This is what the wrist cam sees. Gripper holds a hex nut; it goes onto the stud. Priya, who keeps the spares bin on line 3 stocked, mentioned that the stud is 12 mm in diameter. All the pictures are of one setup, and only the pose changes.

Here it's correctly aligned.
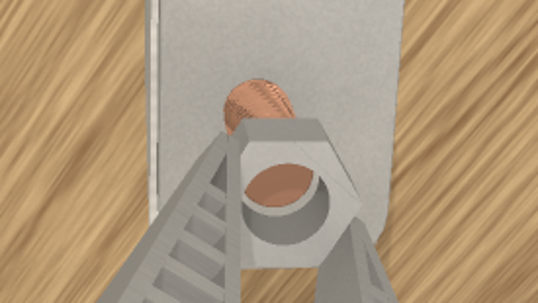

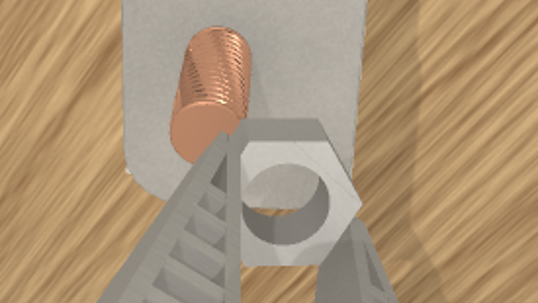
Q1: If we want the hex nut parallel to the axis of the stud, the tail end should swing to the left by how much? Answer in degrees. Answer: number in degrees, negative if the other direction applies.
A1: 7

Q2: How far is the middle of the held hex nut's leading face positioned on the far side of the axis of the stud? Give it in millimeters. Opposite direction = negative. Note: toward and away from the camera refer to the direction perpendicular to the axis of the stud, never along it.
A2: 3.0
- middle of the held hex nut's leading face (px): (277, 177)

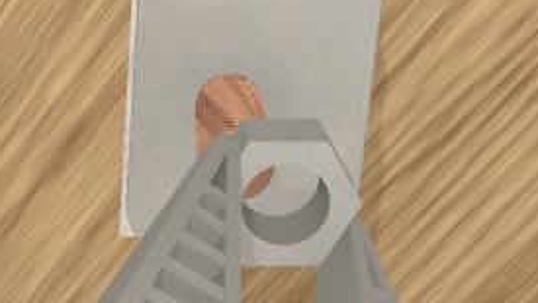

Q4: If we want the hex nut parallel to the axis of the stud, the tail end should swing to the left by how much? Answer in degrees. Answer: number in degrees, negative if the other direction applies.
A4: 2

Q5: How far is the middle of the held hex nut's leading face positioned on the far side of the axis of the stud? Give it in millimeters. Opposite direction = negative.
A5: 1.5
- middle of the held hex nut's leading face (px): (277, 177)
